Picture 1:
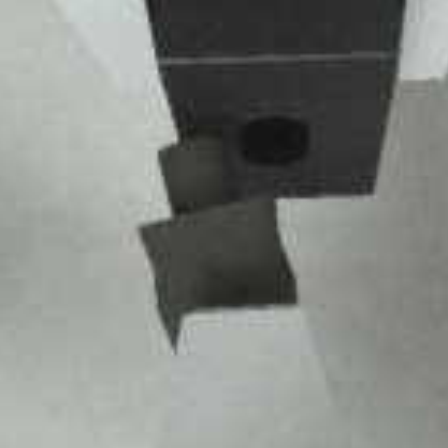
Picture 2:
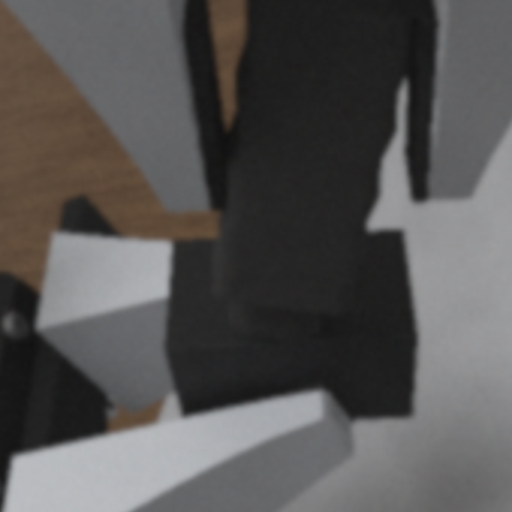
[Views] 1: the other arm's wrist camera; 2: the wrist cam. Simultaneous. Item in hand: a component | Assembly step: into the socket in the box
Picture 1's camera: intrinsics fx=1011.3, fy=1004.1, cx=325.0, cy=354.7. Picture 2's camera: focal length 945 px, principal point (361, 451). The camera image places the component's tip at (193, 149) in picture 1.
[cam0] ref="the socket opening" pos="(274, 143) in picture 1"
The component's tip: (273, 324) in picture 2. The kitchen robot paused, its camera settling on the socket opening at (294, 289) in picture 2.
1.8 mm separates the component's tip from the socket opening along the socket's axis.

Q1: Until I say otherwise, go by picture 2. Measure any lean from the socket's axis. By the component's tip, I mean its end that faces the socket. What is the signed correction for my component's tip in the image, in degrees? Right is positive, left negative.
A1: 14°
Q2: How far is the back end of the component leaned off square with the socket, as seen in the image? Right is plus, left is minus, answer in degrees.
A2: 14°
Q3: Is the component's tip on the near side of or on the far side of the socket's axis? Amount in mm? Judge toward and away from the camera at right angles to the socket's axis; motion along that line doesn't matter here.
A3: 8 mm to the near side
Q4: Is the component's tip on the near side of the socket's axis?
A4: Yes
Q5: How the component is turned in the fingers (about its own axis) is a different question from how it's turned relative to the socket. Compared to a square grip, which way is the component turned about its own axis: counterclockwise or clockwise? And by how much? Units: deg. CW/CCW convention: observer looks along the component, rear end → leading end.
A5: 2 deg counterclockwise
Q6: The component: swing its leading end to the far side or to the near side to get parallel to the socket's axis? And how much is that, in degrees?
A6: 11 deg to the far side
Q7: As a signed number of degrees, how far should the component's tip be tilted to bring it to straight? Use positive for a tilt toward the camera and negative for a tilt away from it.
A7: -11°
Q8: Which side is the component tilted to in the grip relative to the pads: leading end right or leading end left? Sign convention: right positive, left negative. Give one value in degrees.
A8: -13
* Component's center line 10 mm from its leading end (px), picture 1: (215, 240)
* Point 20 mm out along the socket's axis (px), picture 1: (281, 318)
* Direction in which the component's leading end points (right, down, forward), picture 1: [-0.24, -0.97, -0.03]
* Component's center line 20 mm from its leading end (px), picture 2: (296, 197)
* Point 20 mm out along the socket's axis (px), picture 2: (284, 179)
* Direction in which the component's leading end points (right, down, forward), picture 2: [-0.21, 0.72, 0.66]
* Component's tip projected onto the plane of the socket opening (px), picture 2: (274, 333)
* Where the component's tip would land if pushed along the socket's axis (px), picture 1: (192, 134)
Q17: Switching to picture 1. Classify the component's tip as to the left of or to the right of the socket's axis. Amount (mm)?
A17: 9 mm left
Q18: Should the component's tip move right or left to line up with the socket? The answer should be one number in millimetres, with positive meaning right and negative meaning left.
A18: +9
